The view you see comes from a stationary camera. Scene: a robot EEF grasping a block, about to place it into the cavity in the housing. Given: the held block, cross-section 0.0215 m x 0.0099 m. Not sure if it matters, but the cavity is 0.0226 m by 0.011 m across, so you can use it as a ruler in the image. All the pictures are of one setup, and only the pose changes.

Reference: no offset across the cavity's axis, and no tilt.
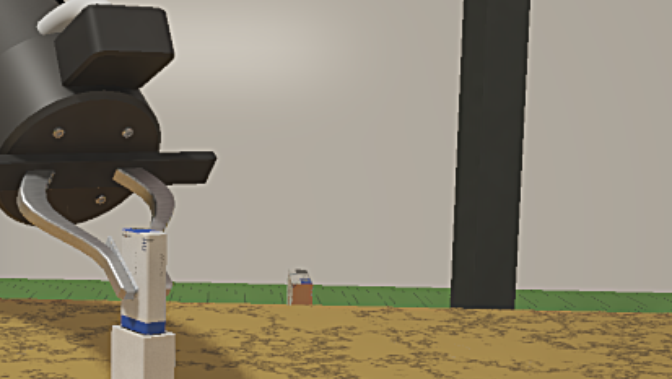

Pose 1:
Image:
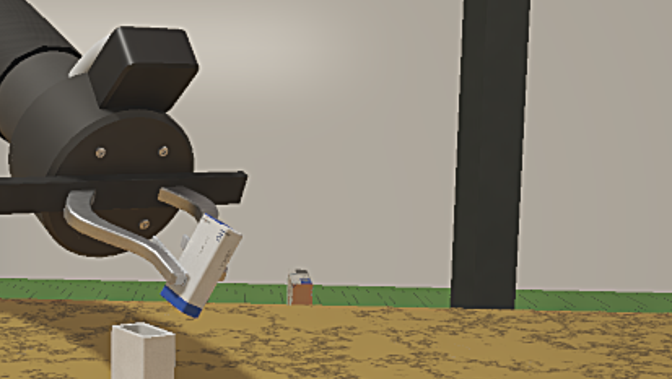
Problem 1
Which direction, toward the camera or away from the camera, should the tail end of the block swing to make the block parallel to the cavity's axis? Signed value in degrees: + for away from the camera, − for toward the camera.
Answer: -1
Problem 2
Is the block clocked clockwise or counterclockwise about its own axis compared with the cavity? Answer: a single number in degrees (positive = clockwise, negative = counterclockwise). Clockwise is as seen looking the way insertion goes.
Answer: +1
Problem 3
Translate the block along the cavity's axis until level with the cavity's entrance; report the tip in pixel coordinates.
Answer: (177, 318)
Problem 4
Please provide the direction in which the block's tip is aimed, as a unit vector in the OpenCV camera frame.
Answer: [-0.48, 0.87, 0.08]

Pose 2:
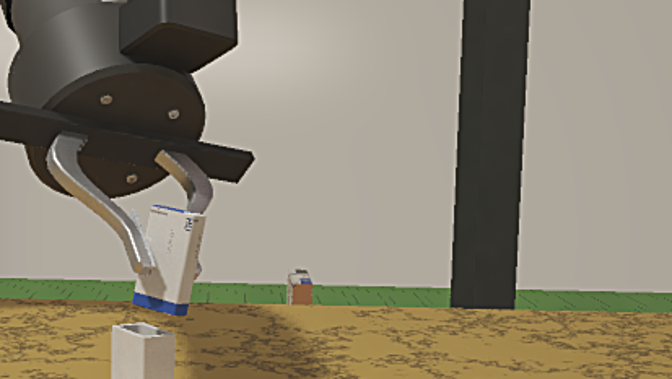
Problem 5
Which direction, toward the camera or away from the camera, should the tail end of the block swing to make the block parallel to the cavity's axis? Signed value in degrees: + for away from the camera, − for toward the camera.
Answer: -2
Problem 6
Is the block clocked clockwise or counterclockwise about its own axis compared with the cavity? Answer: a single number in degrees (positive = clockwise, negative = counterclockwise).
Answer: -26
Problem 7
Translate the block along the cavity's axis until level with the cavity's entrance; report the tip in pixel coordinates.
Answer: (158, 335)
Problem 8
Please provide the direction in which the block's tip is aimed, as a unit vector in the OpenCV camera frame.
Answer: [-0.20, 0.98, 0.08]

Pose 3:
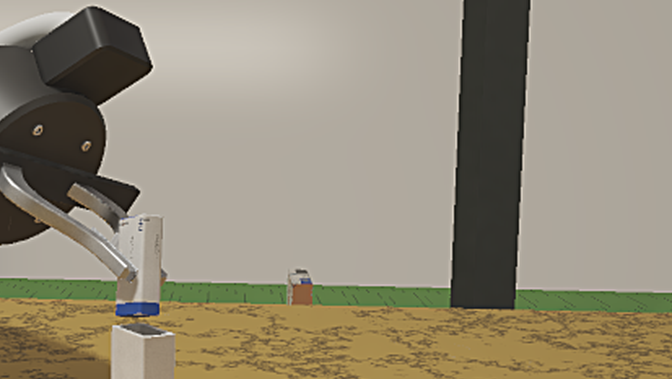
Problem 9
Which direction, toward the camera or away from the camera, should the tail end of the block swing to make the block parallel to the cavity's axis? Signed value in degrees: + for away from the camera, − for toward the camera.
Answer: -15
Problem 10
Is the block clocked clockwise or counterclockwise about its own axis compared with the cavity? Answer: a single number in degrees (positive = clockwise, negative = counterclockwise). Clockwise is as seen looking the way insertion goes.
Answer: +1
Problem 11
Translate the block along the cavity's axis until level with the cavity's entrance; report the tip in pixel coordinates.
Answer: (136, 329)
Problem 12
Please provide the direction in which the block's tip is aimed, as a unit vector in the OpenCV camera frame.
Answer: [-0.04, 0.99, -0.14]

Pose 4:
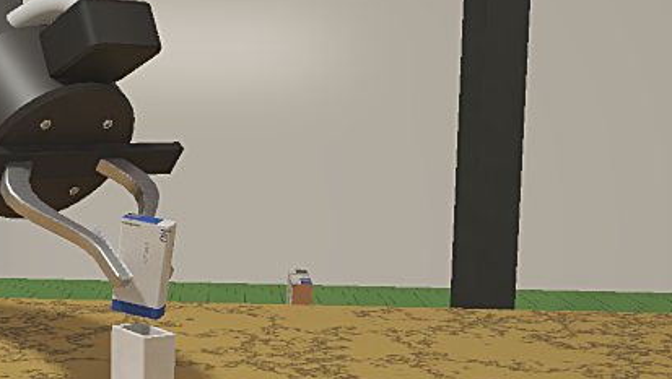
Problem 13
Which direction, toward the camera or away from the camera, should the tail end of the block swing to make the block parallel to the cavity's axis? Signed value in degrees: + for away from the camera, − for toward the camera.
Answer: +7
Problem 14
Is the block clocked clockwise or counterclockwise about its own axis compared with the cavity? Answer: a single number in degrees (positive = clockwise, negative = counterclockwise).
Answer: -40
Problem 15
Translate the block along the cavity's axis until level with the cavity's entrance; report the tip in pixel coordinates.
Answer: (137, 322)
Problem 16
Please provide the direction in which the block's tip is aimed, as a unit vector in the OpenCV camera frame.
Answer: [-0.13, 0.96, 0.24]

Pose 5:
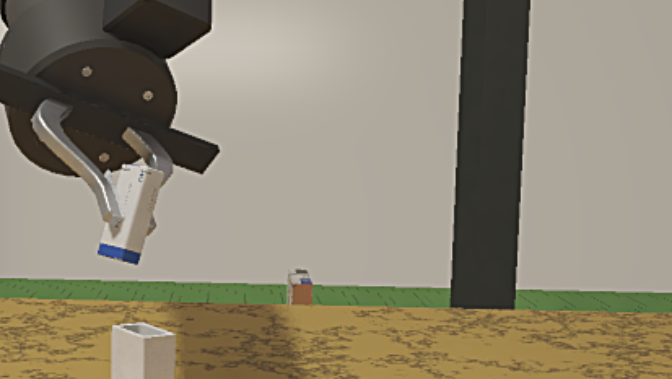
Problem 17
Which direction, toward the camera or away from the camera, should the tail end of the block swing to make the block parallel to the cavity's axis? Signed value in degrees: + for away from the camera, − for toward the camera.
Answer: -9
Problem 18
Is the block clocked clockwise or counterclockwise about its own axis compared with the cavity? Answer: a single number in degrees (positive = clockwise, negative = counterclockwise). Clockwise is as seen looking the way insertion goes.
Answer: 0
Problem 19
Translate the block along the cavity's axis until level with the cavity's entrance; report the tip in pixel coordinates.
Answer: (116, 318)
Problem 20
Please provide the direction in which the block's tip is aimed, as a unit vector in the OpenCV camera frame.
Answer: [-0.27, 0.96, -0.05]

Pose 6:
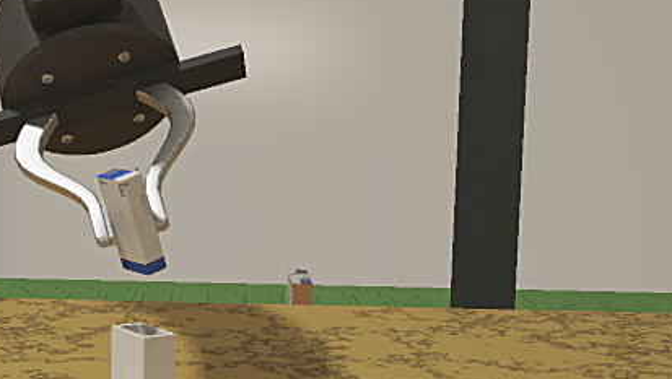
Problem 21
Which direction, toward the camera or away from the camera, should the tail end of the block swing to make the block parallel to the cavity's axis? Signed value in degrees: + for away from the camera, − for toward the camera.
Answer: +10
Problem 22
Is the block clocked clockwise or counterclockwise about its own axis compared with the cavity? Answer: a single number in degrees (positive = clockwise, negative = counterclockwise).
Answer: 0
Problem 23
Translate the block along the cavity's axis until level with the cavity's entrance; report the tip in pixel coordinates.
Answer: (144, 330)
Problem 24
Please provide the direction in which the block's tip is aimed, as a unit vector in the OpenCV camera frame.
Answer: [0.25, 0.92, 0.29]

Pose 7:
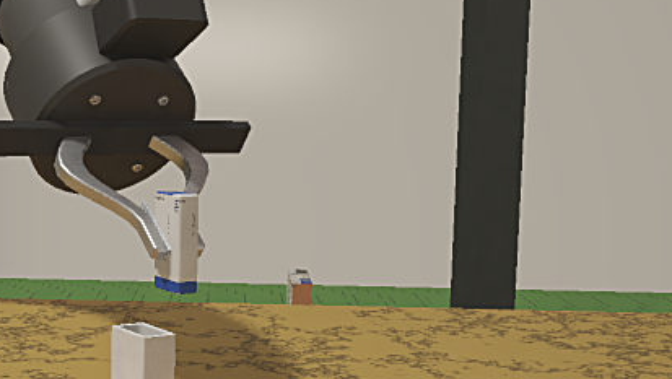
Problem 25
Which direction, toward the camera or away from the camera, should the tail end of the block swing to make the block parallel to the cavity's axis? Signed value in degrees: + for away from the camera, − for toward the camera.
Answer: 0
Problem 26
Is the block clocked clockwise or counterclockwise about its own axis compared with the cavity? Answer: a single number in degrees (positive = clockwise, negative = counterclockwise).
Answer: +3
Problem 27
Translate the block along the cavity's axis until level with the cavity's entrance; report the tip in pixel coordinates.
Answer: (174, 323)
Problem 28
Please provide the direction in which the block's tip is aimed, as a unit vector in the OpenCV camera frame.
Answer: [-0.02, 0.99, 0.12]
